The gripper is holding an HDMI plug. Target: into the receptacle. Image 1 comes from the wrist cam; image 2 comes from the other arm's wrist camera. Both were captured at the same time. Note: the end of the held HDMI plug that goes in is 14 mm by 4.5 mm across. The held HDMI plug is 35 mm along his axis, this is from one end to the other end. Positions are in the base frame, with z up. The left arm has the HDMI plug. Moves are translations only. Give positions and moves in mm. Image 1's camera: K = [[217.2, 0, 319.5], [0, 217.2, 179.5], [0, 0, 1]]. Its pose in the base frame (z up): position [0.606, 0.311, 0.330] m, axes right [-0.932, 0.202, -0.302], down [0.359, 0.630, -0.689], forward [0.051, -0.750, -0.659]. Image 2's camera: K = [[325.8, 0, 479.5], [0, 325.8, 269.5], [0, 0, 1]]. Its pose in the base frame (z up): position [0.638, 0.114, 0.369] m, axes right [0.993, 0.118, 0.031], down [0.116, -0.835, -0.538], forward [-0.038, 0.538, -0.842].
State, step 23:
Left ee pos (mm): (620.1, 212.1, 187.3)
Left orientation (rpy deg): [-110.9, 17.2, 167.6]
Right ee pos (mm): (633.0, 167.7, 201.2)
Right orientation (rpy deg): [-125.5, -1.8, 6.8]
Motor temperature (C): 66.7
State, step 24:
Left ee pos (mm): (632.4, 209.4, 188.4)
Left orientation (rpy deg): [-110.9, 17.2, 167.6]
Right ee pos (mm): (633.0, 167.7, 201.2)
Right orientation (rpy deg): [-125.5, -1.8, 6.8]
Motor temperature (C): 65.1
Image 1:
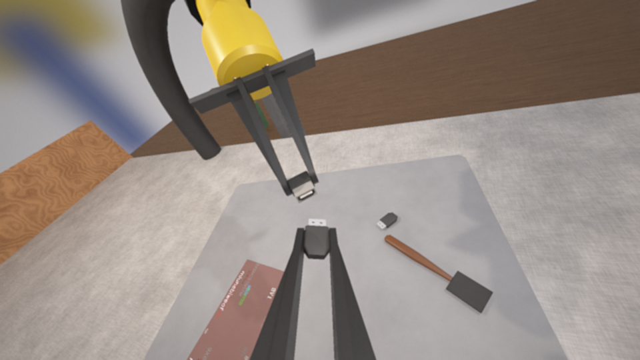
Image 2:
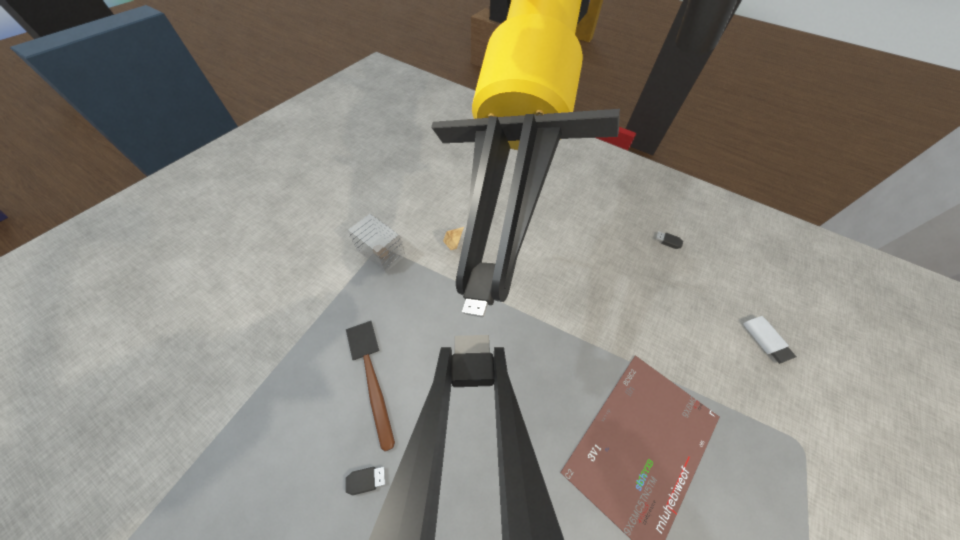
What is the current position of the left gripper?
(632.4, 209.4, 188.4)
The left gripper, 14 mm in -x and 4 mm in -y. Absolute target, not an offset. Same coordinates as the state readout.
(618.4, 205.4, 188.4)
